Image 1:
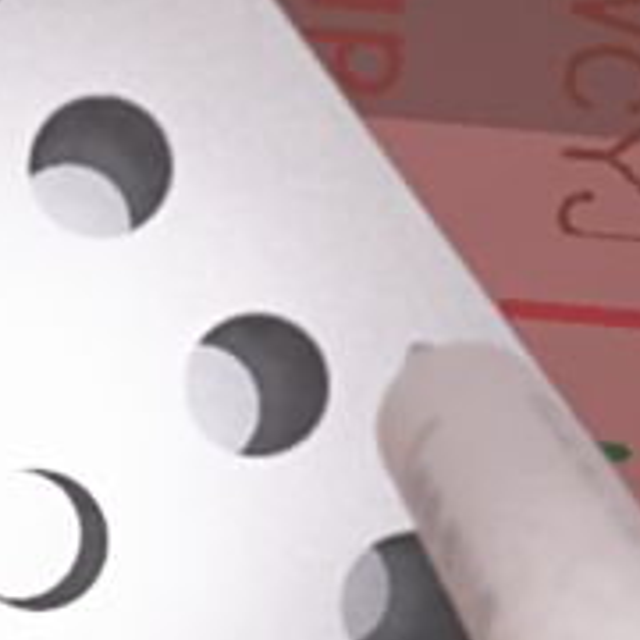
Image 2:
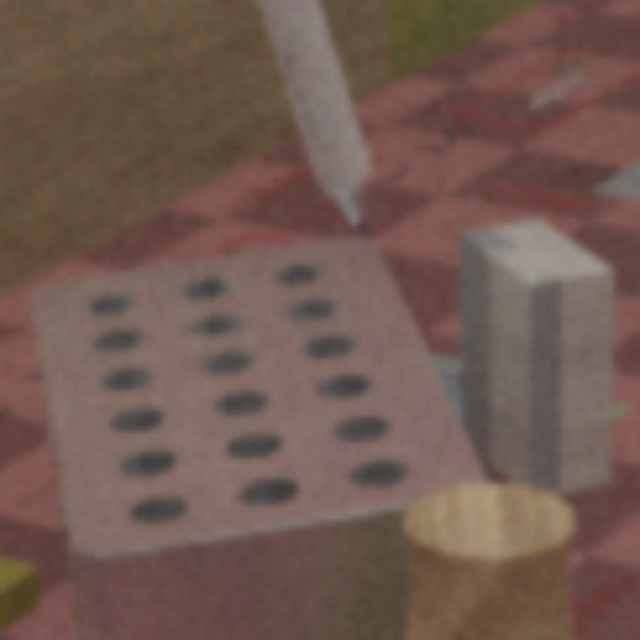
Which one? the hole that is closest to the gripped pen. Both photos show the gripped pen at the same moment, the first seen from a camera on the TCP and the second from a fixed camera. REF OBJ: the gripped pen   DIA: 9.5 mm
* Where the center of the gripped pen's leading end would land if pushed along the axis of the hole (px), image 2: [385, 430]
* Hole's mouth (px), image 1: [257, 384]

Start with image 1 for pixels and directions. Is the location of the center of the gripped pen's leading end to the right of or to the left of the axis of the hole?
Right

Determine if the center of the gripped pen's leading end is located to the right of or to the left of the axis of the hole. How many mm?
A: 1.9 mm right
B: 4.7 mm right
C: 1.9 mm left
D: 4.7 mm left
B

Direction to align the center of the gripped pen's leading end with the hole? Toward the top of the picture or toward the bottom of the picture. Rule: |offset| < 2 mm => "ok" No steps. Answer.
ok
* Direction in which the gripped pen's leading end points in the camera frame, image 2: [0.25, 0.76, 0.59]
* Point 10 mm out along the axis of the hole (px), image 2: [355, 378]
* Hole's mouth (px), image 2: [361, 428]
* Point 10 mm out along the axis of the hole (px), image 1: [274, 378]
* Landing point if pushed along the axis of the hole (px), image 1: [322, 379]
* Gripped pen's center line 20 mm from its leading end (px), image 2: [335, 147]

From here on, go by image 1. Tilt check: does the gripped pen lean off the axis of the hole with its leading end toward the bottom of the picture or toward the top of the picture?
Up

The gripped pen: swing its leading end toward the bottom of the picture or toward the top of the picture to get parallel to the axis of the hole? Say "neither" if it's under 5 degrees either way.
Down
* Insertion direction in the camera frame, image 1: [0.01, 0.05, 1.00]
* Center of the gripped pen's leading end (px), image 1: [416, 350]
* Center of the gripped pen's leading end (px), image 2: [363, 233]
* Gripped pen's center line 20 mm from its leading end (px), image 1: [484, 459]
